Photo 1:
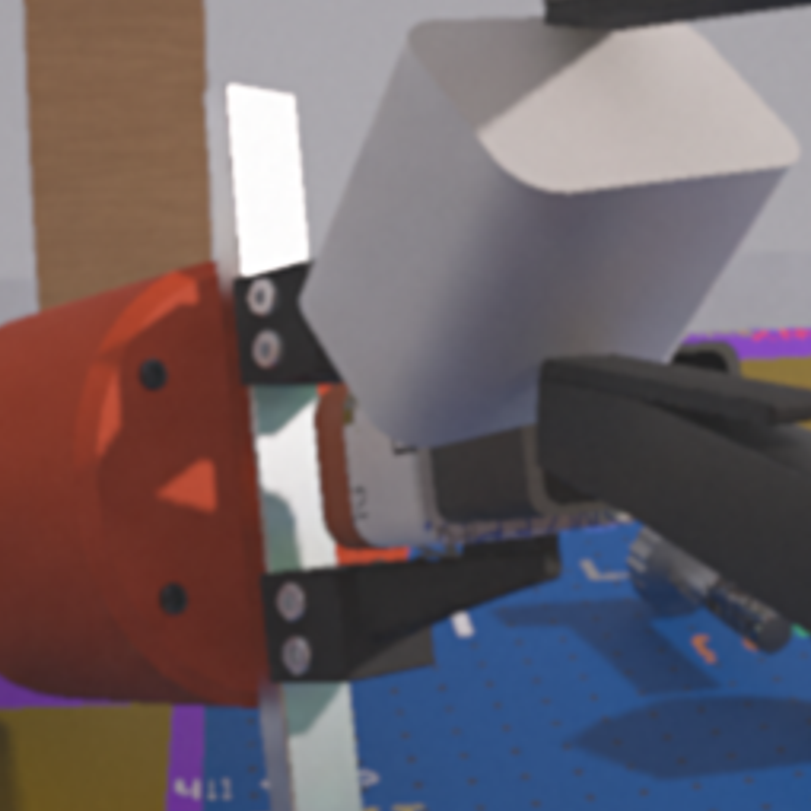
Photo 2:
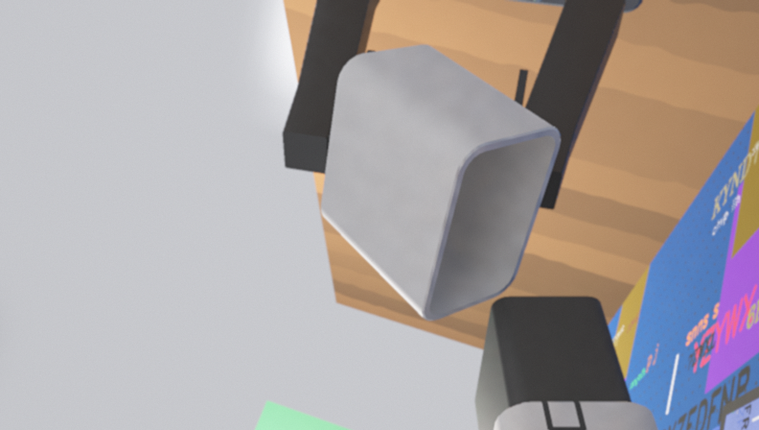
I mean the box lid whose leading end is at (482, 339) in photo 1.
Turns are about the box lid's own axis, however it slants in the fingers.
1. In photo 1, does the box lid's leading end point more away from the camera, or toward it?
Away

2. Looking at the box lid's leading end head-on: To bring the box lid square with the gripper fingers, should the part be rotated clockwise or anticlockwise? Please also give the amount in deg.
Anticlockwise, 9°

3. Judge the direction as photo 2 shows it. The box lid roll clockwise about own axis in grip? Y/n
Yes

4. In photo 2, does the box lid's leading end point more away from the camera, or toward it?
Toward

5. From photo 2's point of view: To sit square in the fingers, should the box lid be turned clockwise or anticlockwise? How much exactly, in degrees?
Anticlockwise, 9°
